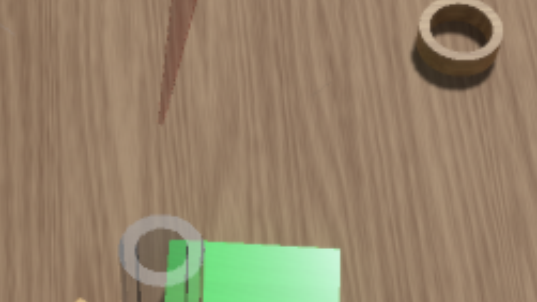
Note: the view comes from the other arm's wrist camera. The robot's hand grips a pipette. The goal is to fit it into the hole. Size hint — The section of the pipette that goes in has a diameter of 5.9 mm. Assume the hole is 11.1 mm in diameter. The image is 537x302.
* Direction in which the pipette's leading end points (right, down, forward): [-0.16, 0.43, 0.89]
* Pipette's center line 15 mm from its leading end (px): [171, 66]
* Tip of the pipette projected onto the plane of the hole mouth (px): [162, 238]
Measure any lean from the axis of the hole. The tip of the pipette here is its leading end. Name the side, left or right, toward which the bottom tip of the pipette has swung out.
left
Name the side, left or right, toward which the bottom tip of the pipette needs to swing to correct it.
right
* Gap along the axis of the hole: 36.9 mm
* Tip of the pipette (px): [160, 122]
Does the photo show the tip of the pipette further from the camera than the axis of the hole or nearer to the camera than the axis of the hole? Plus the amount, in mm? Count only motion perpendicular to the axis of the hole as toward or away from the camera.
2.9 mm further
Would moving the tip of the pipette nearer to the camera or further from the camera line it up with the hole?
Nearer
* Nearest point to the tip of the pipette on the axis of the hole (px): [159, 134]
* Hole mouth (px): [161, 250]
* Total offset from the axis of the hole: 2.9 mm
